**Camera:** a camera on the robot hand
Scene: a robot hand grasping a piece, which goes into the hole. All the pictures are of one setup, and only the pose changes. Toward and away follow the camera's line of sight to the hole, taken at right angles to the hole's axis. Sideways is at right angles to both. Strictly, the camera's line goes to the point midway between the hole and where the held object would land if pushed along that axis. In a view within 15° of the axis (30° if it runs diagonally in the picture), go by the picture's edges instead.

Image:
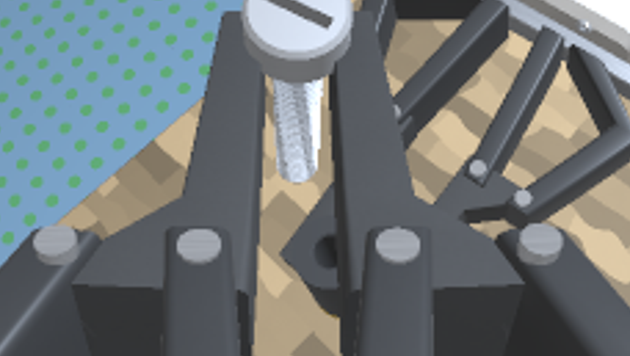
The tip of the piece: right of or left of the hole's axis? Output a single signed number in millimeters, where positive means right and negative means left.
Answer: 1.3
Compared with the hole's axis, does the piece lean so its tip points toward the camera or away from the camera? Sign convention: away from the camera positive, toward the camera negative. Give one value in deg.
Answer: 4.4
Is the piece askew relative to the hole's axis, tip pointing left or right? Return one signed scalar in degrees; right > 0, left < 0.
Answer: -9.1
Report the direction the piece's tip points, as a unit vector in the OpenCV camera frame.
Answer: [0.08, 0.53, 0.85]

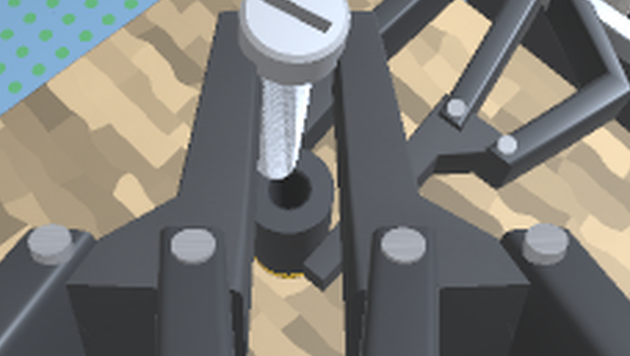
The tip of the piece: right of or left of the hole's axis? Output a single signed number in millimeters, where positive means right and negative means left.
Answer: -2.5
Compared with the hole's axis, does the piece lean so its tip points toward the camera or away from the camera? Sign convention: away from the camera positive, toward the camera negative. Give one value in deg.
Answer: 1.2
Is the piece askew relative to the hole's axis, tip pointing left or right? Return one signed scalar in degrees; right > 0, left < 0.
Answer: -4.0
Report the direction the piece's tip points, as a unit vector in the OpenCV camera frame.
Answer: [0.01, 0.51, 0.86]

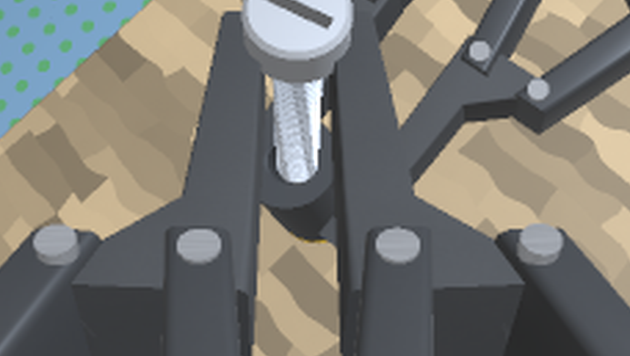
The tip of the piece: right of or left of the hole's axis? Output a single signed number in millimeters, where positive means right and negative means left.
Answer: 1.8
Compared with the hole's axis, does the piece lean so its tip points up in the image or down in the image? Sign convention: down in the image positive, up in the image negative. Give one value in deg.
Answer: 6.1
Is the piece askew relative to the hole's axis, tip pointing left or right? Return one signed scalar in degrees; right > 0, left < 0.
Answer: -10.3
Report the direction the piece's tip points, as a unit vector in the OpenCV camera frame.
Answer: [0.08, 0.53, 0.85]

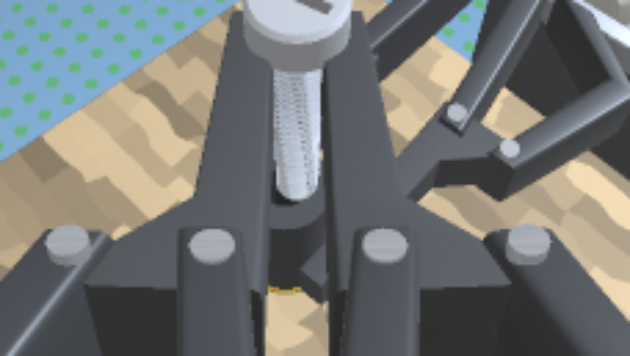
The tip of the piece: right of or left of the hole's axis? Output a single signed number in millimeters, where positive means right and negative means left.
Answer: 2.4
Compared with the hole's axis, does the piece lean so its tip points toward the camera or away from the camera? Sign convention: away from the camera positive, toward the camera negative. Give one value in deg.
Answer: 0.3
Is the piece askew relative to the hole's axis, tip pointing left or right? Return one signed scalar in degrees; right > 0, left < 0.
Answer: 0.1
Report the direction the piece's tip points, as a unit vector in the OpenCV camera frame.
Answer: [0.08, 0.61, 0.79]

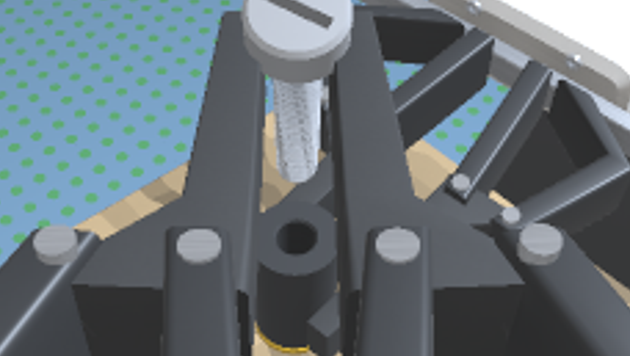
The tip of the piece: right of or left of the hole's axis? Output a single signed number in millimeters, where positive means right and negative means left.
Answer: 0.1
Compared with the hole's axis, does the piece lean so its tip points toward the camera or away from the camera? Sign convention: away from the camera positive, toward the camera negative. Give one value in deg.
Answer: 16.6
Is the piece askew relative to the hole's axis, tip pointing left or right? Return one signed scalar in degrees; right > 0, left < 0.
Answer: 0.0
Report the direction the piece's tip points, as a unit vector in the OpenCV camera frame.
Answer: [0.08, 0.53, 0.85]
